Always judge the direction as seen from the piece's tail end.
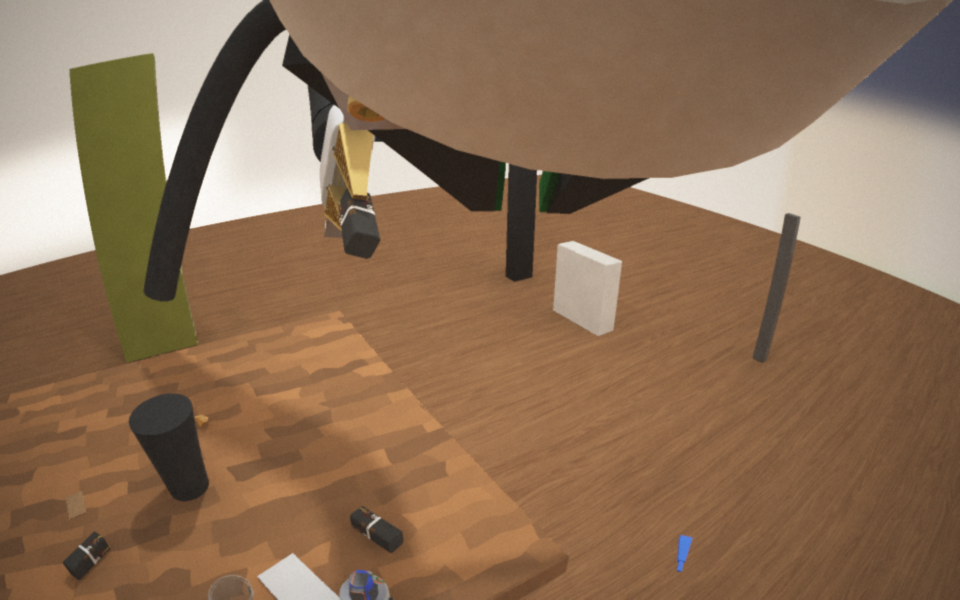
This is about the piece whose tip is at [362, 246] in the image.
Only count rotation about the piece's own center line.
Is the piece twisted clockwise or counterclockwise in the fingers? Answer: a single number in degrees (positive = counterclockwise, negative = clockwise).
14
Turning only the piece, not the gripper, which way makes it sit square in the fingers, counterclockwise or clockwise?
Clockwise
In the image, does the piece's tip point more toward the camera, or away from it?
Toward
